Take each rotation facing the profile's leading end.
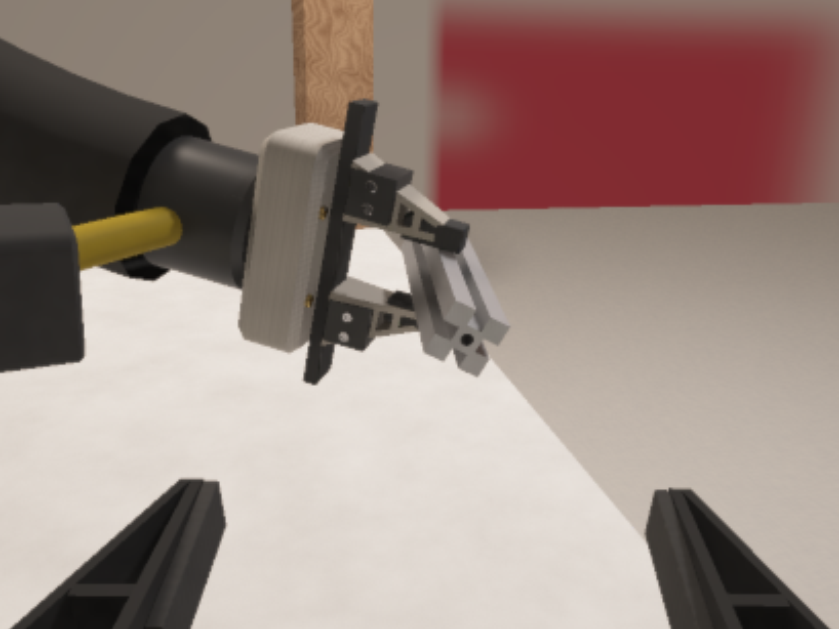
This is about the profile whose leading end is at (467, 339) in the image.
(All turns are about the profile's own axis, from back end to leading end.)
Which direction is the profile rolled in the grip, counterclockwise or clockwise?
Clockwise
